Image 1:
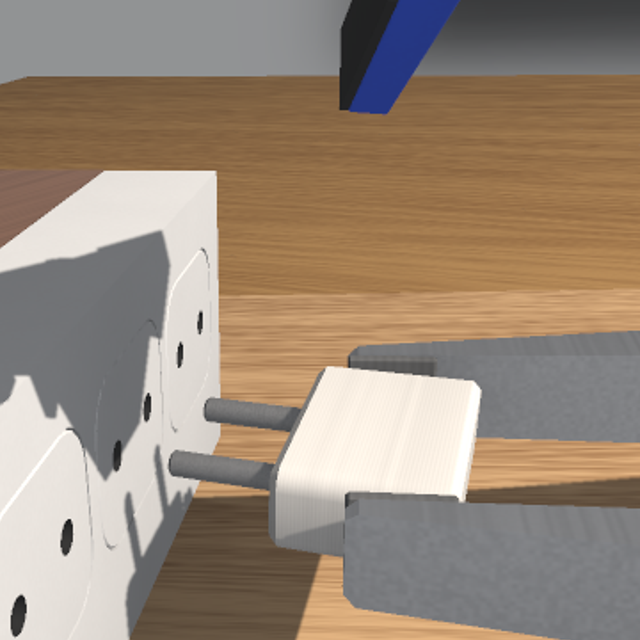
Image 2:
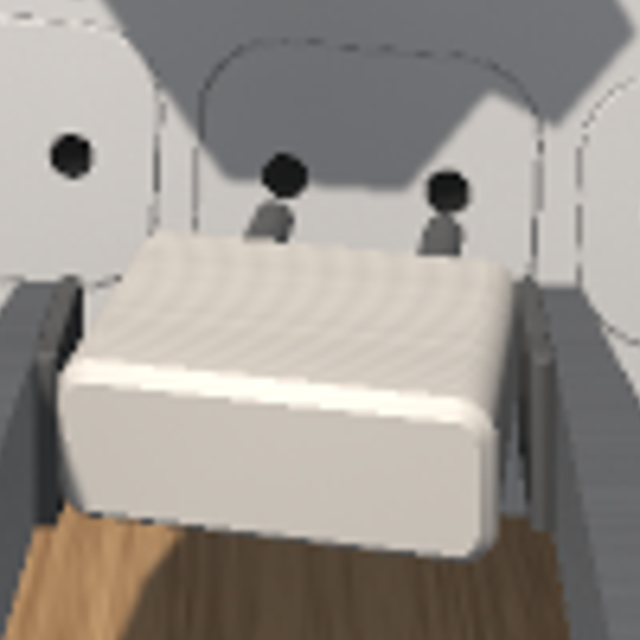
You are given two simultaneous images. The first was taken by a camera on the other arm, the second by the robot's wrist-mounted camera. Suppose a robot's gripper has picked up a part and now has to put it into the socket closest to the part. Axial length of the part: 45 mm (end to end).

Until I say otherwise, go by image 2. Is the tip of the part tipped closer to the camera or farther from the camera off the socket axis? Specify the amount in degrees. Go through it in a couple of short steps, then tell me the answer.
If it were straight, the part would be seen about 26° from end-on
It's seen about 28° from end-on
Its rear end leans 28 - 26 = 2° farther from the camera, so its tip points closer to the camera
Answer: Closer, 2°
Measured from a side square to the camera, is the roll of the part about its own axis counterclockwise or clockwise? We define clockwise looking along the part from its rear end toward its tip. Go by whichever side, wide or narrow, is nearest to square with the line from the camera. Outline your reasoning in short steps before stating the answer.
Across its tip, its midline runs from (257, 215) to (463, 233)
Square to the camera, that would run from (263, 180) to (457, 268)
So it's rolled about 20° counterclockwise
Answer: Counterclockwise
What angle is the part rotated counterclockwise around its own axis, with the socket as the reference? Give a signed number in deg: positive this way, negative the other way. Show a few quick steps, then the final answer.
Across its tip, its midline runs from (257, 215) to (463, 233)
Matched to the socket, that would run from (257, 209) to (463, 238)
So it's rolled about 3° counterclockwise
Answer: 3
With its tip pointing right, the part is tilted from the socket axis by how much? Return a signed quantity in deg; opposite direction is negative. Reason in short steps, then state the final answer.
Tip at (359, 224)
30 mm back along its center line: (303, 372)
If it were straight, that would be at (332, 372)
The difference has a component of 28.0 px left
At about 10.62 px/mm, that's 28.0 / 10.62 = 2.6 mm
Its rear end leans asin(2.6 / 30) = 5° that way, so its tip points right
Answer: 5
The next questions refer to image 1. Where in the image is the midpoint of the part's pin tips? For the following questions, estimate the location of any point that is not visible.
(189, 434)
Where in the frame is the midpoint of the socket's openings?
(133, 430)
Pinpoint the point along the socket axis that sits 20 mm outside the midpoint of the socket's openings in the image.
(247, 439)
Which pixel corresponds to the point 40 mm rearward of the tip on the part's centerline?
(433, 467)
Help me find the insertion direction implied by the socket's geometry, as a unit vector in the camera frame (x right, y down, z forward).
[-0.95, -0.07, 0.29]
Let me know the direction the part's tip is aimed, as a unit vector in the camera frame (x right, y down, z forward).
[-0.92, -0.12, 0.36]
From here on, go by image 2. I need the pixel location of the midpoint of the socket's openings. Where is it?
(366, 184)
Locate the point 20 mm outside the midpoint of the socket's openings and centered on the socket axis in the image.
(350, 268)
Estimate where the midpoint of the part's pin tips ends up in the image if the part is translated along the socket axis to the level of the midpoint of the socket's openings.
(367, 184)
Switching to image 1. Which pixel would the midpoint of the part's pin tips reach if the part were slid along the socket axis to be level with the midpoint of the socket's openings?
(133, 430)
